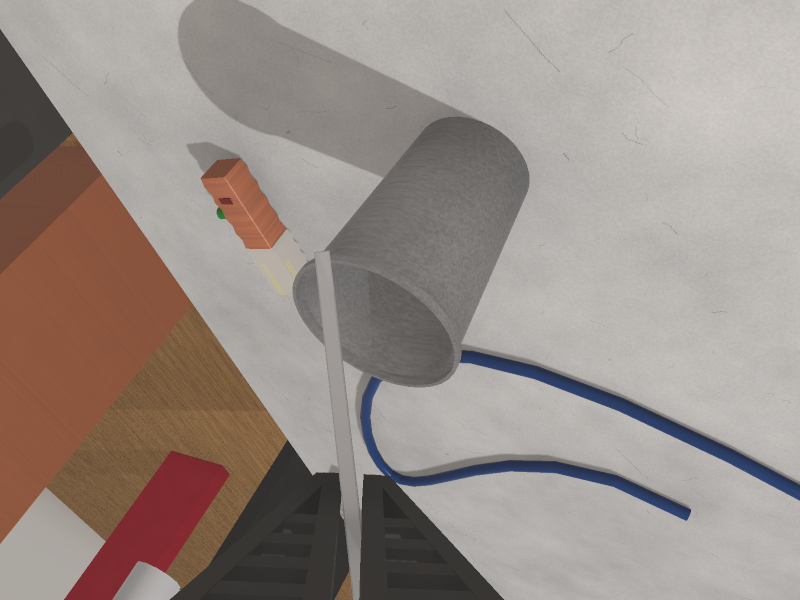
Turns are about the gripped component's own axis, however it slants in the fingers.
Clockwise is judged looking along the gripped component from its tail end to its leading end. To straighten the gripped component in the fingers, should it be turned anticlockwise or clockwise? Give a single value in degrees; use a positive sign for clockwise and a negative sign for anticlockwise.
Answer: 10

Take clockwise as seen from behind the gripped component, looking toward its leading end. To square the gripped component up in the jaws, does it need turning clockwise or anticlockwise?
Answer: Clockwise
